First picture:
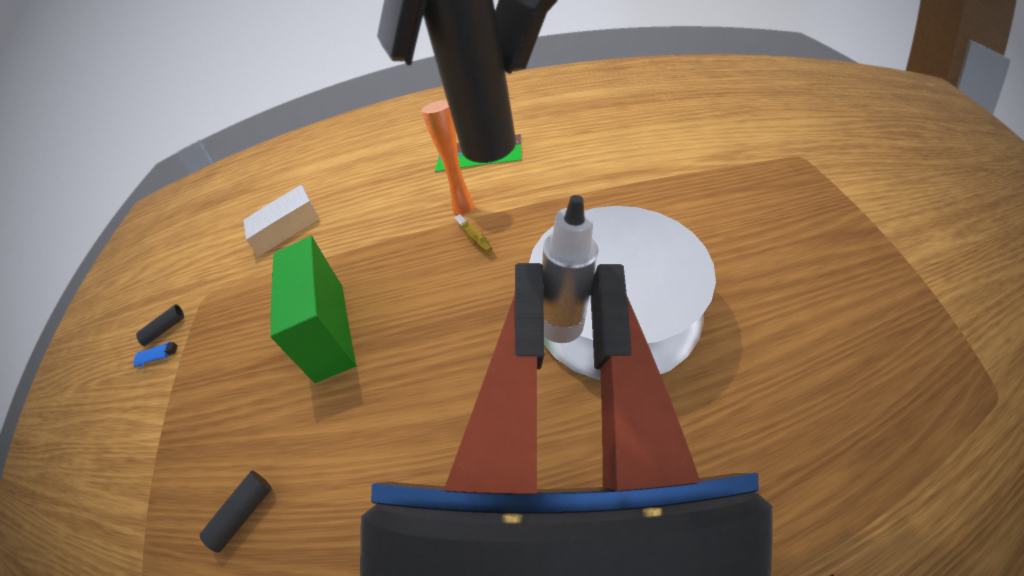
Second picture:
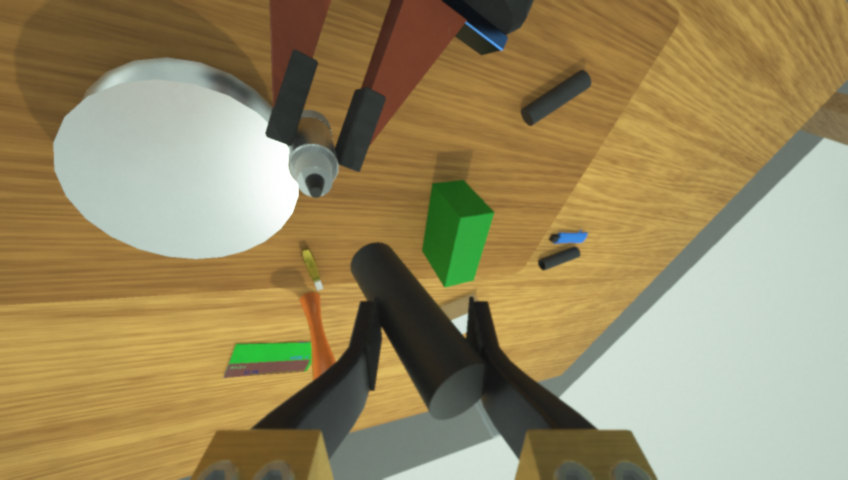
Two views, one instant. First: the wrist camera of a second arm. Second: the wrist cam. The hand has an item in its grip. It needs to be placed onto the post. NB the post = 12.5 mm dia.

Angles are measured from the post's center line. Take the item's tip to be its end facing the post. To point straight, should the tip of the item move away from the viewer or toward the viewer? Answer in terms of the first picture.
toward

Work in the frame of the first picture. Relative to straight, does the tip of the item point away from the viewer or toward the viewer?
away

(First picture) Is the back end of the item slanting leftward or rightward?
It slants leftward.

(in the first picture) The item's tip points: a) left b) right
b

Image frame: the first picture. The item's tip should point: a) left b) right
a

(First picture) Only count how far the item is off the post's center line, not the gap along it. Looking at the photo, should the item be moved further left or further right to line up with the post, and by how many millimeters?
Further right, 25.8 mm

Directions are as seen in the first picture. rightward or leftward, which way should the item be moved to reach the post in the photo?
rightward

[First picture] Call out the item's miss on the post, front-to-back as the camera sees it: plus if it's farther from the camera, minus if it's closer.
+14.2 mm

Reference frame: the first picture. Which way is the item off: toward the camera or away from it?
Away from the camera, 14.2 mm.
